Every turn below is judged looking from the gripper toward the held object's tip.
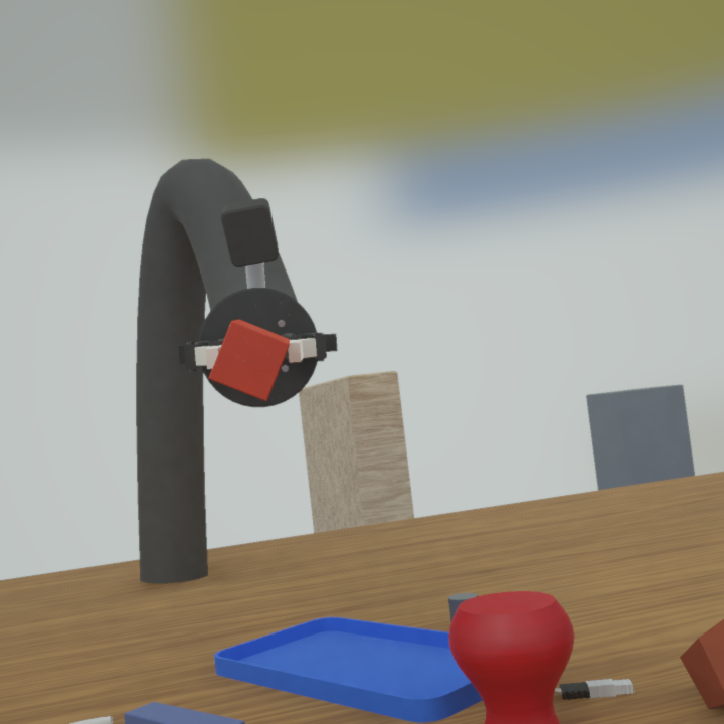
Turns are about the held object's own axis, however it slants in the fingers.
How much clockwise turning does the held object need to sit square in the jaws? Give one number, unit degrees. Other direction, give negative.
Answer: 26.3
